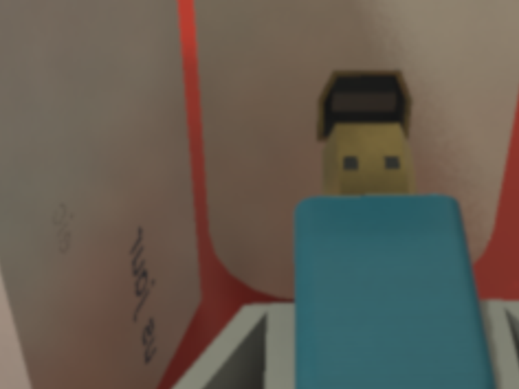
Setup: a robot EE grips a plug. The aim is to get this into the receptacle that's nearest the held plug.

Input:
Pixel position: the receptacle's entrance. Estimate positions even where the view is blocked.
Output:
(364, 106)
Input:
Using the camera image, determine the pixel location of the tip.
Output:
(366, 154)
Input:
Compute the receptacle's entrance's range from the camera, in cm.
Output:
9.9 cm
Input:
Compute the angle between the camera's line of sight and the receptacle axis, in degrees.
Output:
36
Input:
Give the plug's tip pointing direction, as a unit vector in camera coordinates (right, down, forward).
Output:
[-0.01, -0.65, 0.76]
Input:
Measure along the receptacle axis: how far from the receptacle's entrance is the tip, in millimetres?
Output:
10.4 mm
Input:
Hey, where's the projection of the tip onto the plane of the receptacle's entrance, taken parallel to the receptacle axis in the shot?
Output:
(358, 89)
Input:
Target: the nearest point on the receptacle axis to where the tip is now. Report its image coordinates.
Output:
(372, 171)
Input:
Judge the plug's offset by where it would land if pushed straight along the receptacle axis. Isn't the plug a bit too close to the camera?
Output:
Yes
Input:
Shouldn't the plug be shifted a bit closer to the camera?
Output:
No
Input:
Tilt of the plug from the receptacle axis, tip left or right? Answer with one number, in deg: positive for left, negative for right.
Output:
-1
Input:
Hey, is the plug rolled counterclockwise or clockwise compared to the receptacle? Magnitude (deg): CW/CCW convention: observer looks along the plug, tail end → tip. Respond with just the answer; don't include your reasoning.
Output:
1° counterclockwise
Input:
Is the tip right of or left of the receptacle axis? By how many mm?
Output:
0.4 mm left
